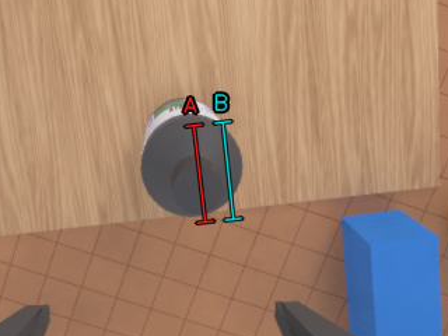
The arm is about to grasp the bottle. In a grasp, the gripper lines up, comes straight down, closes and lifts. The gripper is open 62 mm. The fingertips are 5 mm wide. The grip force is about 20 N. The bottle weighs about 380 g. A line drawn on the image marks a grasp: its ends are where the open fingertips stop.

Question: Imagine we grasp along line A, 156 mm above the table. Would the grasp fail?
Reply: No.
